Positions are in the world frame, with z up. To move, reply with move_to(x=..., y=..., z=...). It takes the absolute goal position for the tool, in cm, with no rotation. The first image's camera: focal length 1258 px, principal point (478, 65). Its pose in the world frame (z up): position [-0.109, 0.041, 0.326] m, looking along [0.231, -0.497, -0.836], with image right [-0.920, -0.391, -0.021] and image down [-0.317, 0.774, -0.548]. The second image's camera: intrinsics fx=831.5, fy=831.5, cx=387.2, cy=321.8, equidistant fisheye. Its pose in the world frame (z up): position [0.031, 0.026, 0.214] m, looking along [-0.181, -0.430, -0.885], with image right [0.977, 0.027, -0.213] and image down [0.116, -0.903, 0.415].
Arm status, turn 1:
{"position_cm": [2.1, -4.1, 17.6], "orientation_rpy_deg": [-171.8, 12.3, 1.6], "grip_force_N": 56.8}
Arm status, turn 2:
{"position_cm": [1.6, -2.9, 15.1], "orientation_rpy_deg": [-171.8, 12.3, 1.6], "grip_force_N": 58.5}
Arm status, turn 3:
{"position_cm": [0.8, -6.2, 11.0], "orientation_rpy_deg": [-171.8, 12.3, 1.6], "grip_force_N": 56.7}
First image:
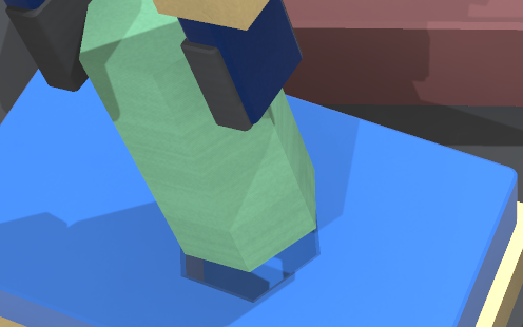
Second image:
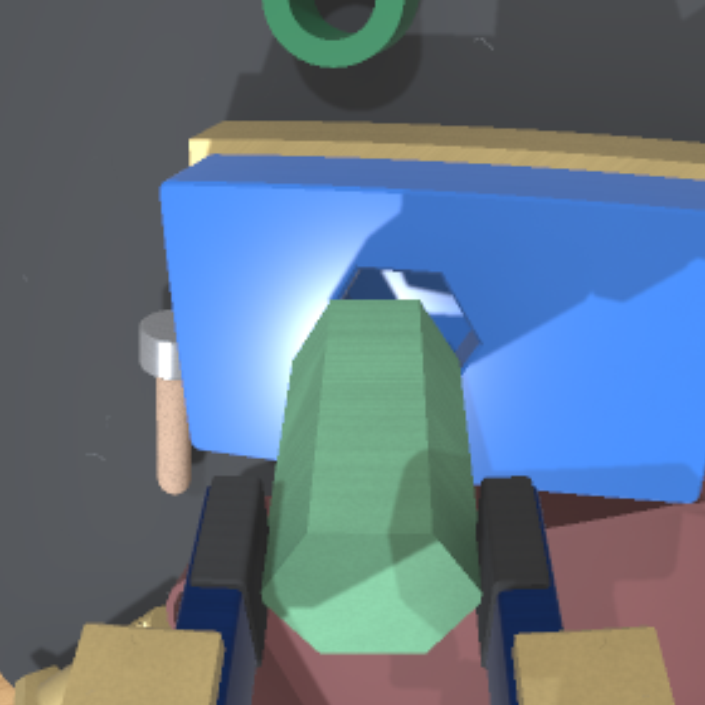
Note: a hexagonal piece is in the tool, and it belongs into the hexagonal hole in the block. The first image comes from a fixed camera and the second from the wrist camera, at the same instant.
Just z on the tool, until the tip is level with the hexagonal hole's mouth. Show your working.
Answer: Now at [0.8, -6.2, 11.0]
Move by [0.0, 0.0, -1.1]
x: 0.8 + 0.0 = 0.8
y: -6.2 + 0.0 = -6.2
z: 11.0 - 1.1 = 9.9
So: move_to(x=0.8, y=-6.2, z=9.9)
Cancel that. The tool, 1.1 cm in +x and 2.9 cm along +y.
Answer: move_to(x=1.9, y=-3.3, z=11.0)
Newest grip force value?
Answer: 56.7 N
